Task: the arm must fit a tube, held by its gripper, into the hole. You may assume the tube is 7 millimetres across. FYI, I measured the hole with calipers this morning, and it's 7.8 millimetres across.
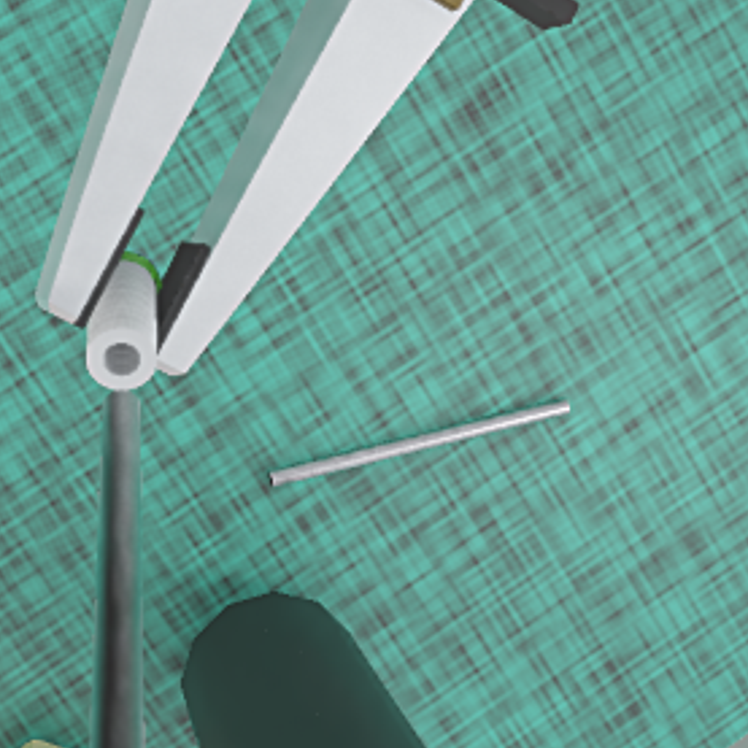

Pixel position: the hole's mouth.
(121, 359)
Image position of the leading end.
(121, 405)
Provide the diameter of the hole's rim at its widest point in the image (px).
38
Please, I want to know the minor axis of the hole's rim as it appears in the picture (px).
33
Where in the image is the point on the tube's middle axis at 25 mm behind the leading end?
(120, 485)
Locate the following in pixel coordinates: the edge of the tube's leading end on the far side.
(121, 421)
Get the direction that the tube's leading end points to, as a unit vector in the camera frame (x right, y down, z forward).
[-0.01, -0.41, 0.91]
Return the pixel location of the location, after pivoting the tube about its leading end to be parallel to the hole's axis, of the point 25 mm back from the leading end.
(120, 485)
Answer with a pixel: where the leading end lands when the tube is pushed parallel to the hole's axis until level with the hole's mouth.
(122, 341)
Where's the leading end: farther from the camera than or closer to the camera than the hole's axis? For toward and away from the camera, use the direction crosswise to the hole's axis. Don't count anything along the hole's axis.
Closer
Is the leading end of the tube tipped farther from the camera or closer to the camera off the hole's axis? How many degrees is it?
0°
